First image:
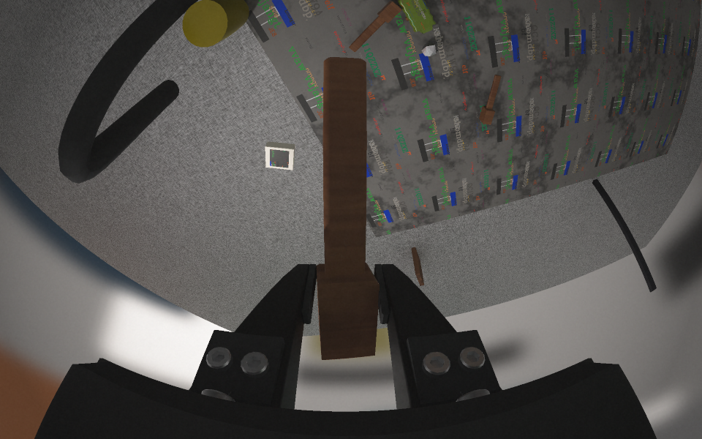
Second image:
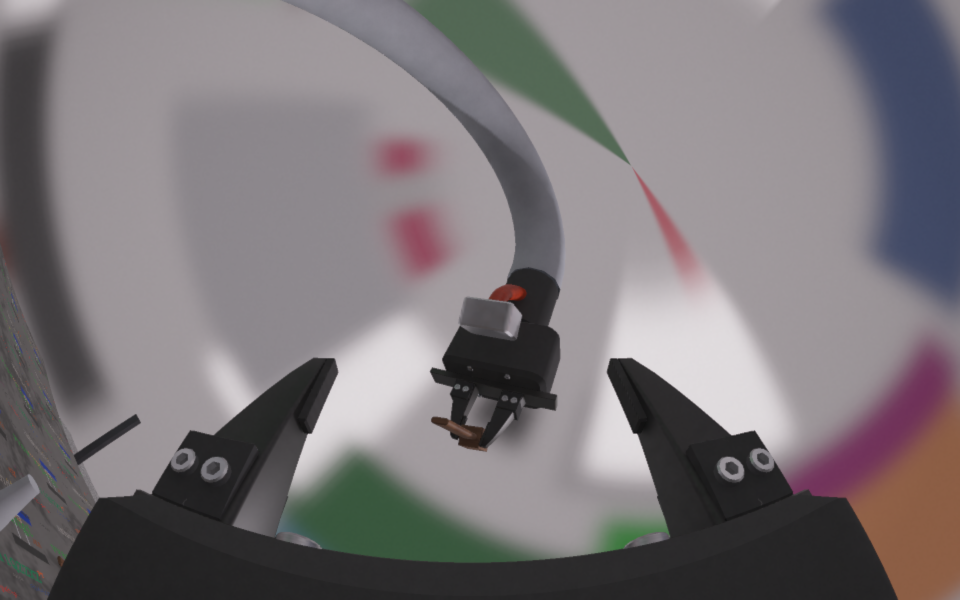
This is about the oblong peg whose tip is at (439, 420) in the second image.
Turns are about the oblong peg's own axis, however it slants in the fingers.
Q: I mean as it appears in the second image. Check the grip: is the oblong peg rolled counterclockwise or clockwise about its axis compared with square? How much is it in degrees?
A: counterclockwise, 7.4 degrees
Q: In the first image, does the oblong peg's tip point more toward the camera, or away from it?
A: away
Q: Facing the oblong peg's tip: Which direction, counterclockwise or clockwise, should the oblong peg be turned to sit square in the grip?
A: clockwise
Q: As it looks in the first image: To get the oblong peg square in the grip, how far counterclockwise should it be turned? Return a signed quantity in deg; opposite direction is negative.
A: 7.4
